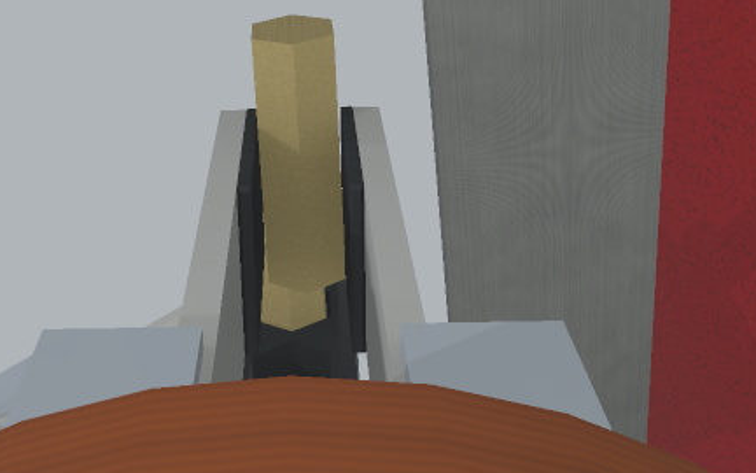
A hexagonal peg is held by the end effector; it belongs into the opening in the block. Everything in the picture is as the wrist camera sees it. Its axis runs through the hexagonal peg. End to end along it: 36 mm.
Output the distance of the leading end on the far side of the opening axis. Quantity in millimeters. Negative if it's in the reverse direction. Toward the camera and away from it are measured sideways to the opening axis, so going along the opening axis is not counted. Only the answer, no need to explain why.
-5.2
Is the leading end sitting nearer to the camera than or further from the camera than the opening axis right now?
Nearer
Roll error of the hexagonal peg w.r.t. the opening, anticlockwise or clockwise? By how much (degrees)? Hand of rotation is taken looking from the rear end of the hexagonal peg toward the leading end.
3° anticlockwise
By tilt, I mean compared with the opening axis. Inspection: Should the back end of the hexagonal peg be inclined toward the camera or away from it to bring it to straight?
The back end should be inclined 3° away from the camera.
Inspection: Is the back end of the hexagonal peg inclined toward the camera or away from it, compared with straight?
The back end is inclined 3° toward the camera.
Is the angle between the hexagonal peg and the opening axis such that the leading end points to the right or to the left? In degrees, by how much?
2° left
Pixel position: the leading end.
[306, 267]
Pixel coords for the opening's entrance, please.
[289, 369]
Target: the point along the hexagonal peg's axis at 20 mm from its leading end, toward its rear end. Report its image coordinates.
[298, 138]
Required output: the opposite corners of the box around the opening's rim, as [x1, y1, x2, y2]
[247, 342, 331, 399]
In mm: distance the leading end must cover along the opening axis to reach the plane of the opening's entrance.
19.4 mm
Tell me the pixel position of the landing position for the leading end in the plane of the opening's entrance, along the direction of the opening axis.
[318, 389]
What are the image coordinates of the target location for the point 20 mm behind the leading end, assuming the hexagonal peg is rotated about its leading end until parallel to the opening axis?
[294, 134]
